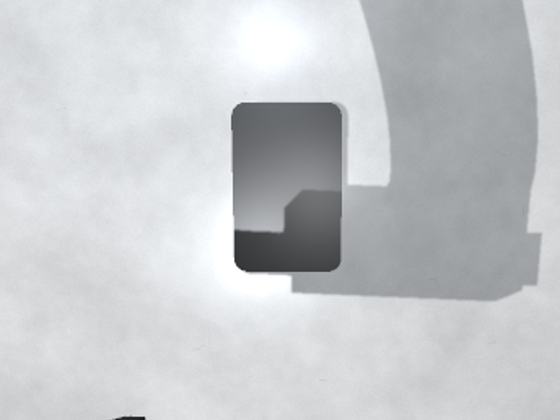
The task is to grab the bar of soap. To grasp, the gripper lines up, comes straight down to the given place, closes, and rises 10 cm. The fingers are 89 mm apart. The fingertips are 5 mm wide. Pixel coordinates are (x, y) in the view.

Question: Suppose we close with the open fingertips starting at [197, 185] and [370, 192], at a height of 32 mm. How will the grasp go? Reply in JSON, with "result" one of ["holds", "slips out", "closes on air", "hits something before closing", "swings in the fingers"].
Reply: {"result": "closes on air"}
